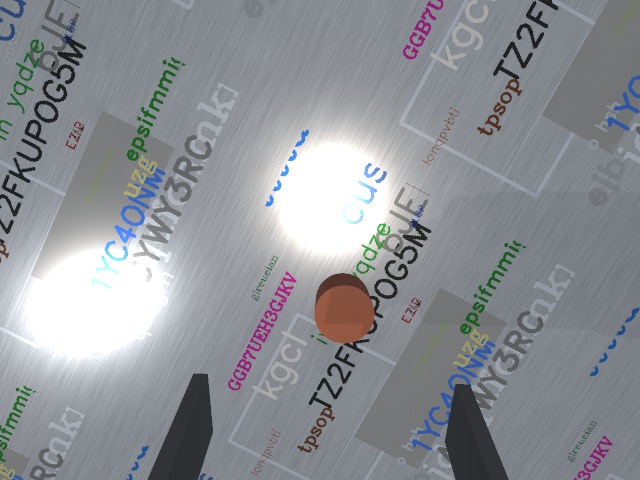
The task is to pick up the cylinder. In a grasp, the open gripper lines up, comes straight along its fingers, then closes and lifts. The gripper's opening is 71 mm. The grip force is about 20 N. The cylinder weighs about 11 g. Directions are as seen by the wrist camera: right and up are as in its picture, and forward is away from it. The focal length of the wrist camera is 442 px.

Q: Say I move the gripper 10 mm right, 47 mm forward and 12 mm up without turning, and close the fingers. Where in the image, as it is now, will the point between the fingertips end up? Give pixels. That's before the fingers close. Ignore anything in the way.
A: (351, 333)

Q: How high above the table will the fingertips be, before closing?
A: 32 mm

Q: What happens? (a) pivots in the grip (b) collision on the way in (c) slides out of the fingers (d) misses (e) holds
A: d

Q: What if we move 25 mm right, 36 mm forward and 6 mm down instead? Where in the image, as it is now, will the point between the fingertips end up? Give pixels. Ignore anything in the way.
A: (393, 387)
